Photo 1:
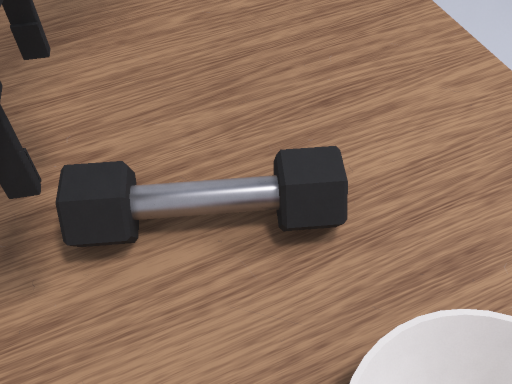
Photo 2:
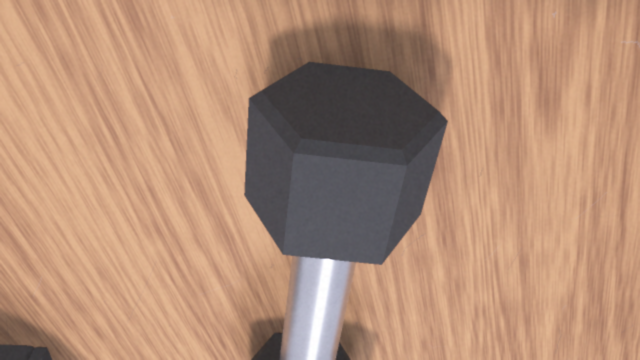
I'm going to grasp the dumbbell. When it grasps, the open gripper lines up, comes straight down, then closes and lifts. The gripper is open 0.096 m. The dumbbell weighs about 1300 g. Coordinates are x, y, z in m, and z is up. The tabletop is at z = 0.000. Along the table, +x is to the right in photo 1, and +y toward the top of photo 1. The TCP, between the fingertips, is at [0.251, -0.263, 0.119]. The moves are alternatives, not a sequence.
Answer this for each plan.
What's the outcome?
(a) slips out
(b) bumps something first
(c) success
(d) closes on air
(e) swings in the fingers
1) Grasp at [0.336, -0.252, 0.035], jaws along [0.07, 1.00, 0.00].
a
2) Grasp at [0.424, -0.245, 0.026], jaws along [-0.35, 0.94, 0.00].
a
